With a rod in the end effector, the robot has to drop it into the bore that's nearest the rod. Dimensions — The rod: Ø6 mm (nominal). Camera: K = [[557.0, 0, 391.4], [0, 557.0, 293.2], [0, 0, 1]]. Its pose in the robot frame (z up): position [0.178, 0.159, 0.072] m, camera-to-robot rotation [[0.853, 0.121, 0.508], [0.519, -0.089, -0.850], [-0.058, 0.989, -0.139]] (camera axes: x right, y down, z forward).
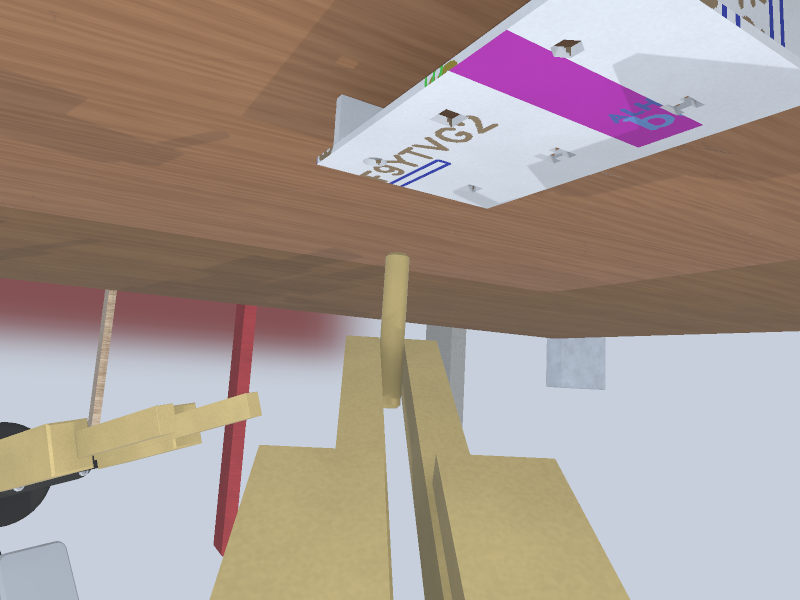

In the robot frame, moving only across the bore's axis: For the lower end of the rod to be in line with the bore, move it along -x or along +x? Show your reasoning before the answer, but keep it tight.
Move right ≈ -7.3 mm, along [0.87, 0.50, 0.00]
Move to the far side ≈ 0.5 mm, along [0.50, -0.87, 0.00]
x: -7.3 × 0.87 + 0.5 × 0.5 = -6.1 mm
Answer: -x

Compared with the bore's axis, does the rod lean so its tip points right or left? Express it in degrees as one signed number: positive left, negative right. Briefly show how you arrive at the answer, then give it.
Tip at (398, 254)
30 mm back along its center line: (389, 374)
If it were straight, that would be at (391, 375)
The difference has a component of 1.3 px left
At about 4.12 px/mm, that's 1.3 / 4.12 = 0.3 mm
Its rear end leans asin(0.3 / 30) = 1° that way, so its tip points right
Answer: -1

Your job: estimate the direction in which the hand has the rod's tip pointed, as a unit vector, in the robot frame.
[0.02, -0.02, -1.00]

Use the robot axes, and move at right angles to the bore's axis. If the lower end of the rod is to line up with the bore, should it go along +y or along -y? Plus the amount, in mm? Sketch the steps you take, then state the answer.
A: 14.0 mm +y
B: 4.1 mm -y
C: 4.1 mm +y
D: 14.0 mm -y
Move right ≈ -7.3 mm, along [0.87, 0.50, 0.00]
Move to the far side ≈ 0.5 mm, along [0.50, -0.87, 0.00]
y: -7.3 × 0.5 + 0.5 × -0.87 = -4.1 mm
Answer: B

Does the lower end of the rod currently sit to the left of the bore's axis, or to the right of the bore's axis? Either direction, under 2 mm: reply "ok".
Right

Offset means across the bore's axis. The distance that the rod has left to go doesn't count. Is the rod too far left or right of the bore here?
right

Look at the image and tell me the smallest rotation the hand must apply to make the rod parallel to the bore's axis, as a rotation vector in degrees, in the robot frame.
[1, 1, 0]
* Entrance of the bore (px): (374, 162)
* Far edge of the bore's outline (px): (375, 166)
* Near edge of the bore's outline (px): (374, 157)
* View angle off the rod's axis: 76 degrees
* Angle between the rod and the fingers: 62 degrees
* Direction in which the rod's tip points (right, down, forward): [0.07, -0.98, 0.16]
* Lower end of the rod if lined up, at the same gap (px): (369, 252)
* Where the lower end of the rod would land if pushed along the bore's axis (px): (403, 163)
